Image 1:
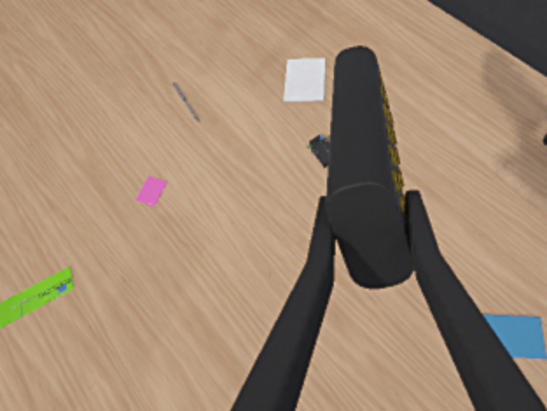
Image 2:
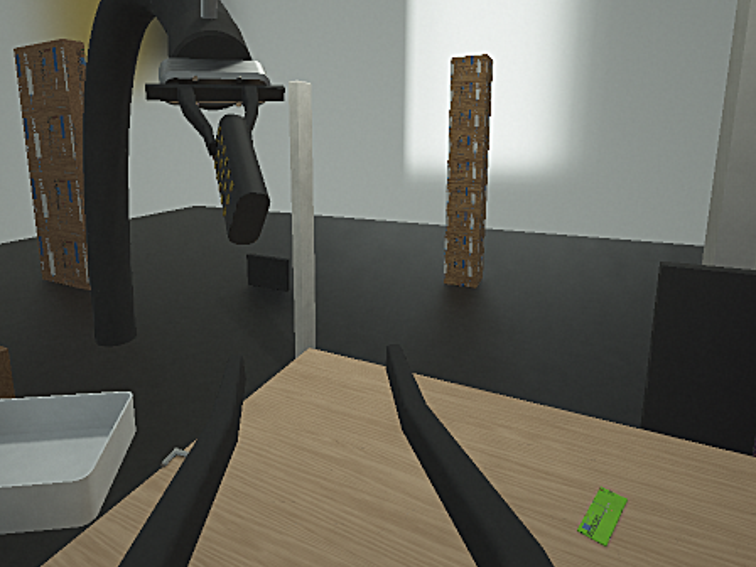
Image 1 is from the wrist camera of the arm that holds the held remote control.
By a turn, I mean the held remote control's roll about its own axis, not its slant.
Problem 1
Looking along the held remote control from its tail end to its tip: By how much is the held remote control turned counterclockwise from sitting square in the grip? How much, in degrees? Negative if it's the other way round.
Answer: 11
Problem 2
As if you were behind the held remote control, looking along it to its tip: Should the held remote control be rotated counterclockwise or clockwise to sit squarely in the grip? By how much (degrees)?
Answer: Clockwise, 11°
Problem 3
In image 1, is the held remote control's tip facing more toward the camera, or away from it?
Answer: Away
